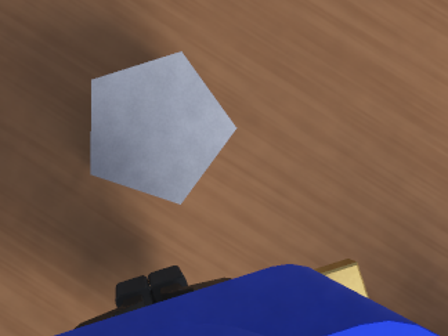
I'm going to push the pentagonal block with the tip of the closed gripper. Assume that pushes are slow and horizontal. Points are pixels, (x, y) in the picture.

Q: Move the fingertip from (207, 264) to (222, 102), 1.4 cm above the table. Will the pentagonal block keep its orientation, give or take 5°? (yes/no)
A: no

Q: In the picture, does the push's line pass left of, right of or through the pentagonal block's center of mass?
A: Right of it

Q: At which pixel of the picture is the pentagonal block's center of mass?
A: (153, 130)

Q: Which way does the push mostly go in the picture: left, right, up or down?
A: up
